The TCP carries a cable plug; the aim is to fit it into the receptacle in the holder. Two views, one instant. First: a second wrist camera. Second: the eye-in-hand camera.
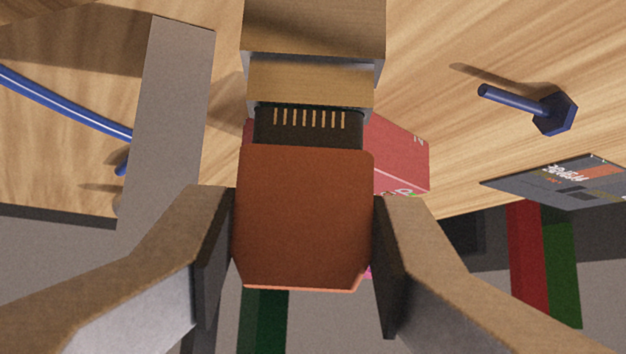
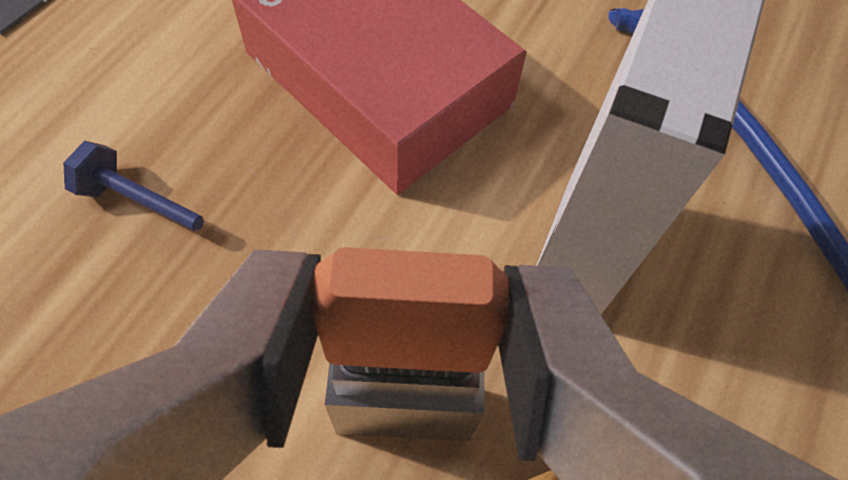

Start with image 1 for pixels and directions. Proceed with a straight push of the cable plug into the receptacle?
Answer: Yes. It's lined up and straight, so guide it straight in.
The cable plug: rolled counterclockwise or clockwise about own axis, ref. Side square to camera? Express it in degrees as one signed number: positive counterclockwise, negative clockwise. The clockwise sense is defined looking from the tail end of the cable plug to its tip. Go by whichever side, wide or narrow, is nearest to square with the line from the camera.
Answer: 0.0
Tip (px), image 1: (309, 113)
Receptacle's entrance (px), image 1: (309, 113)
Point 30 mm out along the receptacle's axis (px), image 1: (300, 258)
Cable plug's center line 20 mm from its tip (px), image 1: (303, 207)
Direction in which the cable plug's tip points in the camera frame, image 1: [0.05, -0.96, 0.29]
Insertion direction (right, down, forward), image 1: [0.05, -0.96, 0.29]
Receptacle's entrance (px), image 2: (407, 360)
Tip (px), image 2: (407, 359)
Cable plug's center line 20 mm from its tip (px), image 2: (409, 319)
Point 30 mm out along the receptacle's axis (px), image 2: (411, 292)
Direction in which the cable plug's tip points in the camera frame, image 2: [-0.04, 0.45, 0.89]
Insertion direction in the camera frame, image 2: [-0.04, 0.45, 0.89]
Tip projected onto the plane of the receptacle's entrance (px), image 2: (407, 360)
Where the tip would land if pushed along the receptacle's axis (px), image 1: (309, 113)
